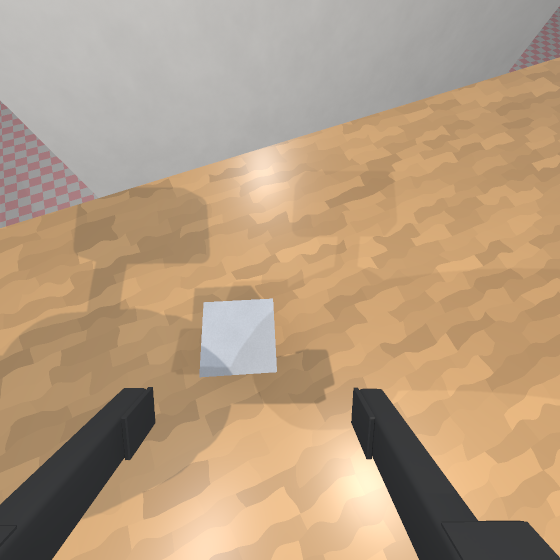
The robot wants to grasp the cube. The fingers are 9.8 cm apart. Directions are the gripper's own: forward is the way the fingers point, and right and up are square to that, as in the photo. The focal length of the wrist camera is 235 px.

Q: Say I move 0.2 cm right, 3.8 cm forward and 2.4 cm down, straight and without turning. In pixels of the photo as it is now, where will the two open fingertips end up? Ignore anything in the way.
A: (188, 399) and (334, 400)

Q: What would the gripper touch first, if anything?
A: The table

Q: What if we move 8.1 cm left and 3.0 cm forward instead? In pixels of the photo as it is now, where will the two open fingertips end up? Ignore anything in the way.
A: (47, 371) and (207, 372)

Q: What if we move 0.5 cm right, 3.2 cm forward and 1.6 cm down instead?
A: (190, 393) and (342, 394)

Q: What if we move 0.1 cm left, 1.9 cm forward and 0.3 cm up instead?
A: (170, 376) and (340, 377)

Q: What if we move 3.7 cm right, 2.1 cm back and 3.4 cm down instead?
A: (220, 511) and (446, 509)

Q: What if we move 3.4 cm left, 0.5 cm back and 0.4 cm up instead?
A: (75, 404) and (285, 404)

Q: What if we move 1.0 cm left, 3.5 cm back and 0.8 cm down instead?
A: (78, 491) and (354, 490)

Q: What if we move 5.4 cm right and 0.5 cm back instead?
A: (263, 412) and (465, 412)

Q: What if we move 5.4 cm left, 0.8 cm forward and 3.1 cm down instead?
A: (65, 447) and (246, 446)
